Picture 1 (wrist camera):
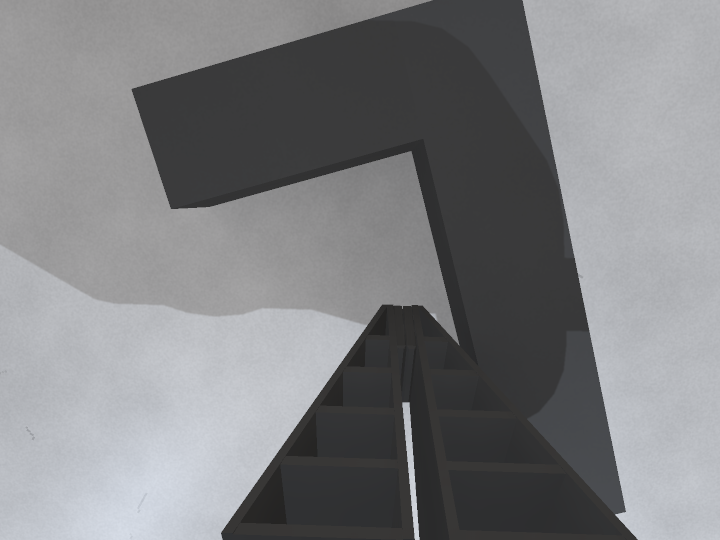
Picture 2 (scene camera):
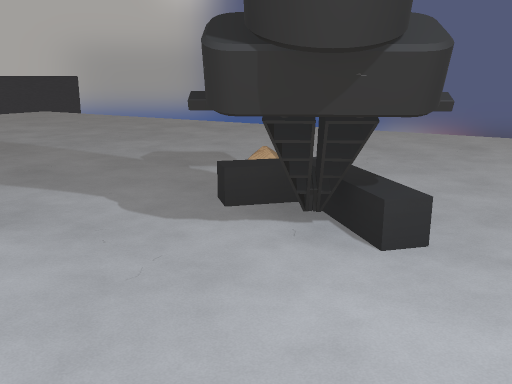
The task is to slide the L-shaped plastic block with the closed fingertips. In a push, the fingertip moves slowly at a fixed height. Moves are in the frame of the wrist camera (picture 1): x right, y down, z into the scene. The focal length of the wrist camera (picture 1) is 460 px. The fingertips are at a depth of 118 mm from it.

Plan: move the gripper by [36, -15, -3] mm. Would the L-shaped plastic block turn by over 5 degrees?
Yes.

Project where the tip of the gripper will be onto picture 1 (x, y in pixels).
[544, 275]

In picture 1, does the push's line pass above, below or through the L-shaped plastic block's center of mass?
Below it
